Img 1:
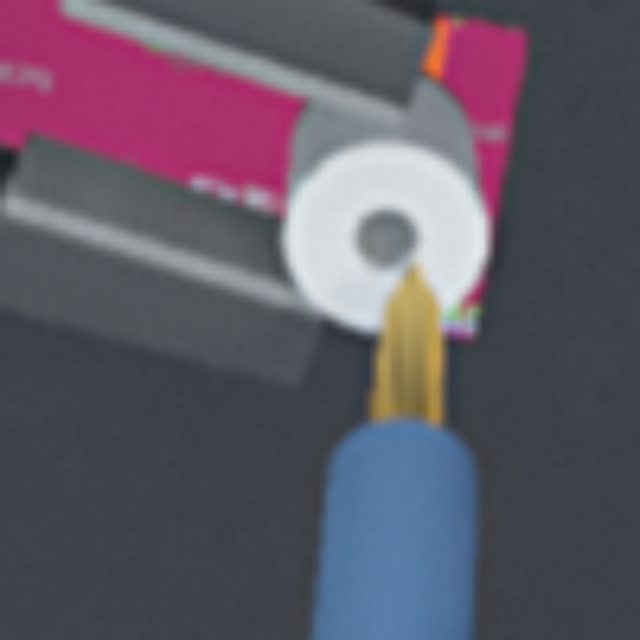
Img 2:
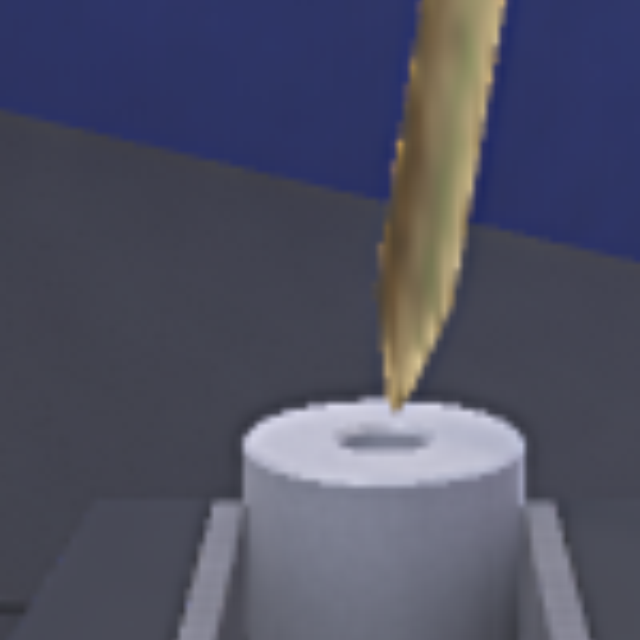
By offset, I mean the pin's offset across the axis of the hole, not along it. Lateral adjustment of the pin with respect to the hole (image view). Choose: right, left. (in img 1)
Left

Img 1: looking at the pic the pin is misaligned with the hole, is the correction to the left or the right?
to the left

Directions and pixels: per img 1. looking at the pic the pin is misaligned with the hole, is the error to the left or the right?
to the right

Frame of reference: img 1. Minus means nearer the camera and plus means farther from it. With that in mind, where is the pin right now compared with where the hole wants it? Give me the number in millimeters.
+2 mm

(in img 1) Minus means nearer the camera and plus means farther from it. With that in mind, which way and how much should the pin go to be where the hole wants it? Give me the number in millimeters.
-2 mm

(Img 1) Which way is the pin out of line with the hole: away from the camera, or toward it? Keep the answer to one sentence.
It is out of line away from the camera.

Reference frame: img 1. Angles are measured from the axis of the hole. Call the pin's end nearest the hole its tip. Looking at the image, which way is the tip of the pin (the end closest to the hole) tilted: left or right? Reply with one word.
right

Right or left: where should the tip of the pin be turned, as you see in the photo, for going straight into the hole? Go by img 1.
left

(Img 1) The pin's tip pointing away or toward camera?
toward

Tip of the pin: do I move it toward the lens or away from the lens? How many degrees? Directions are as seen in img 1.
Away from the lens, 8.1°
